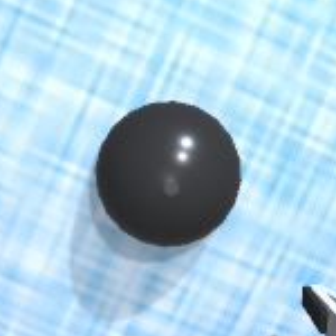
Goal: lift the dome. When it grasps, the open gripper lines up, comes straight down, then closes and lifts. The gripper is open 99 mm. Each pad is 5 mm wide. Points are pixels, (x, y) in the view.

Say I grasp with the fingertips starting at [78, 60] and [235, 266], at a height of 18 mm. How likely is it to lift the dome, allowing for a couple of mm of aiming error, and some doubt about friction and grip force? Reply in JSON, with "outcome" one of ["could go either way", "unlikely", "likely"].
{"outcome": "could go either way"}
